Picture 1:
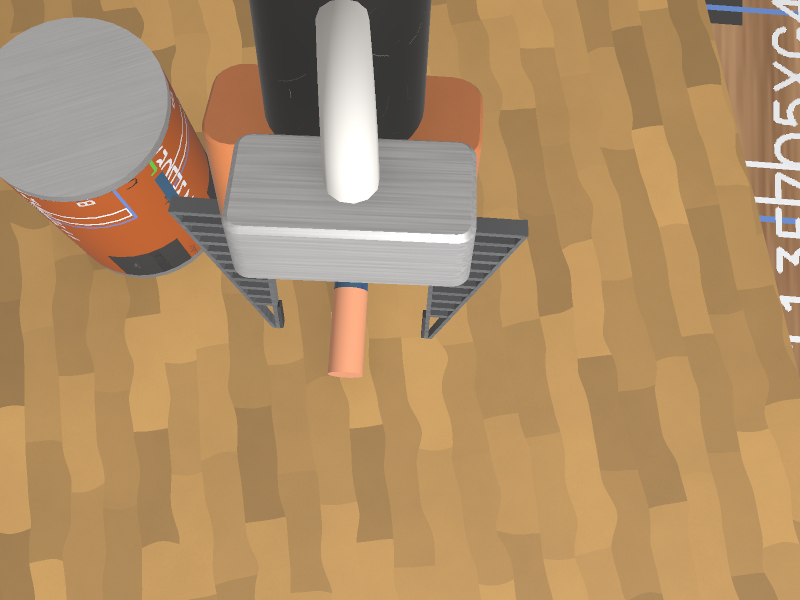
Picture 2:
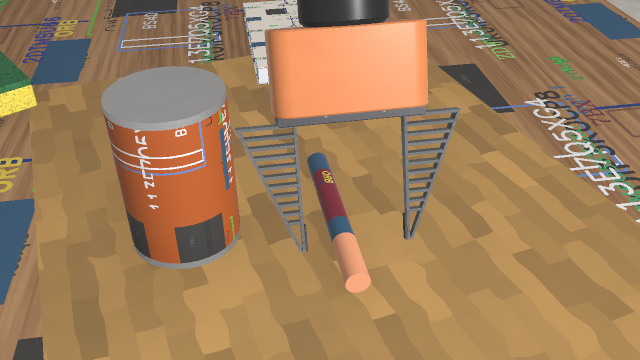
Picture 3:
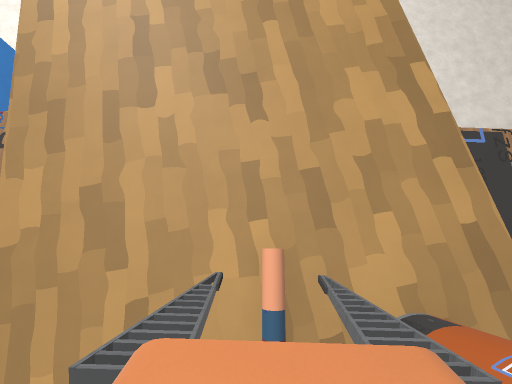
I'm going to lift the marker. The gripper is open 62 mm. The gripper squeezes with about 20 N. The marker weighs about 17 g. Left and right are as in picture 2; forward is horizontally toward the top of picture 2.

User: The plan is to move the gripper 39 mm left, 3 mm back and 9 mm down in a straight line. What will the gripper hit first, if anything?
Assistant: The can
